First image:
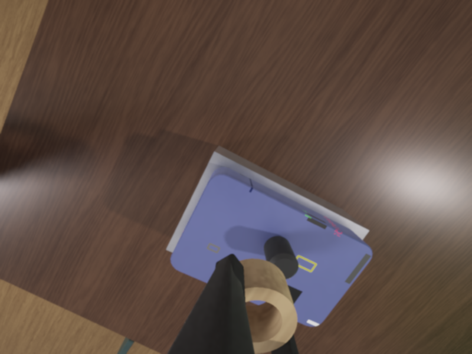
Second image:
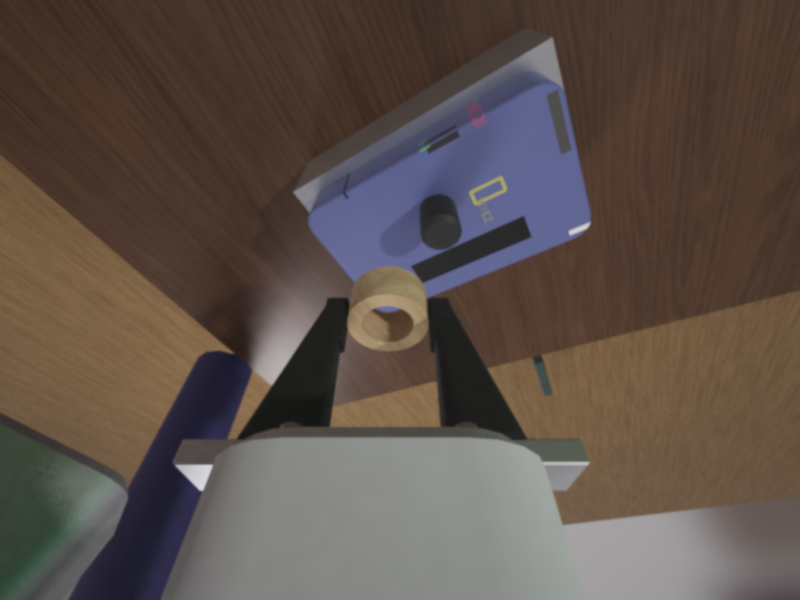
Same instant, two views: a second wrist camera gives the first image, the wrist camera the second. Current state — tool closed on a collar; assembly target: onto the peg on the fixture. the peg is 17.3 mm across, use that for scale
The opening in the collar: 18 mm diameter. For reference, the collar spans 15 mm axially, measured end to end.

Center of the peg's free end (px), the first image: (284, 269)
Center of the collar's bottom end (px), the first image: (252, 287)
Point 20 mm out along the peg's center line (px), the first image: (293, 298)
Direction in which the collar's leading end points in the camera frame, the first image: [0.00, -0.25, 0.97]
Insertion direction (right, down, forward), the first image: [0.00, -0.25, 0.97]
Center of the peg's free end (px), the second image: (441, 235)
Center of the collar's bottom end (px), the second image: (389, 296)
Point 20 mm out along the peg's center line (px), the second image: (446, 263)
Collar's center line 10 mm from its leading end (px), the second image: (388, 314)
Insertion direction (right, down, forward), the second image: [0.00, -0.67, 0.74]
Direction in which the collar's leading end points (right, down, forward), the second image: [0.00, -0.67, 0.74]
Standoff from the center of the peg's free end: 27.5 mm
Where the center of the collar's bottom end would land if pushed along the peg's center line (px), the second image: (390, 254)
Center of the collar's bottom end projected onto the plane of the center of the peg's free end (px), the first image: (248, 248)
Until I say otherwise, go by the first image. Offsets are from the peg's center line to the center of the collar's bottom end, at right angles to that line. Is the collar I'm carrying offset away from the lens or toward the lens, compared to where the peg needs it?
It's offset toward the lens.
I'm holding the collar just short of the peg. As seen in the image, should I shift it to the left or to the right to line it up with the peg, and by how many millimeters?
To the right, 16.4 mm
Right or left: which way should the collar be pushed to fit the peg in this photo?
It should be pushed to the right.
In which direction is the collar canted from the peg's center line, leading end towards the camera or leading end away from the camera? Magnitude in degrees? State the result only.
0°
